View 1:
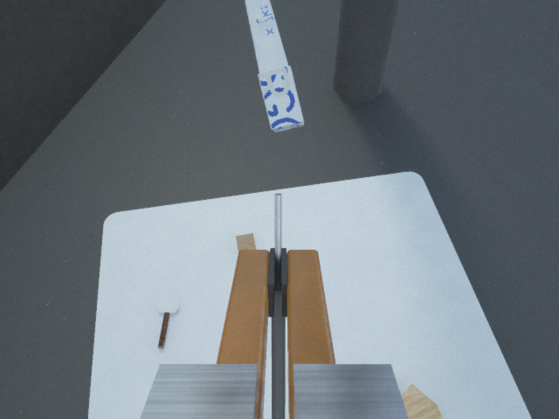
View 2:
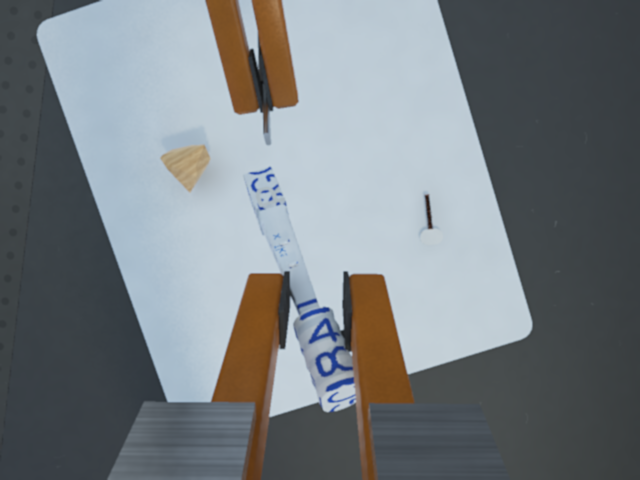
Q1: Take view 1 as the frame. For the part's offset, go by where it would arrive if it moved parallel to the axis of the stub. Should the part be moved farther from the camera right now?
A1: No
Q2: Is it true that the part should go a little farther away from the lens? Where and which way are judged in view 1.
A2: No
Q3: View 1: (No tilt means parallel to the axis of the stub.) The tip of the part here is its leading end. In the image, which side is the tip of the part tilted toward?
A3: Right
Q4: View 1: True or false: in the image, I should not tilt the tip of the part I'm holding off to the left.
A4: False
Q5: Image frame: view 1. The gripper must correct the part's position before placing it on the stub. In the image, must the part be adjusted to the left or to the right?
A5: To the left
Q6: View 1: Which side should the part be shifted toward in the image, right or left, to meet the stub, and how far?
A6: Left, 3.5 mm
